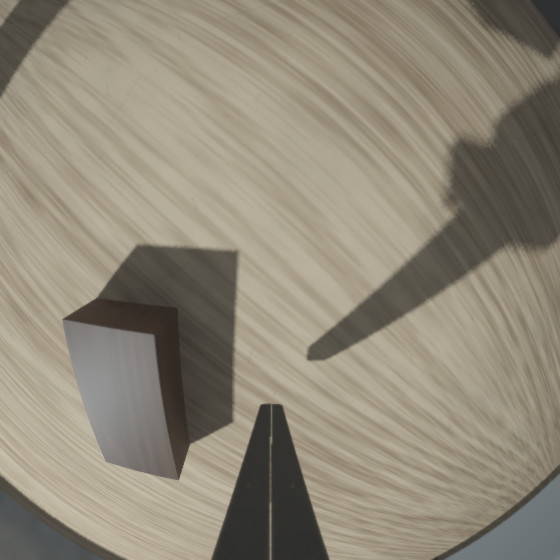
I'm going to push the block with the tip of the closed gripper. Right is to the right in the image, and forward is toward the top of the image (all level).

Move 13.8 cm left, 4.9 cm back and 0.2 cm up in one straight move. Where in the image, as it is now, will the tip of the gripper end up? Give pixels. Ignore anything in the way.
(46, 442)

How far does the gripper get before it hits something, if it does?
About 3.9 cm

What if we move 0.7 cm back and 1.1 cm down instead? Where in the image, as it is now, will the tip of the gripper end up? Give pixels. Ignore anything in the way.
(271, 402)

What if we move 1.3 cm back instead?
(271, 431)
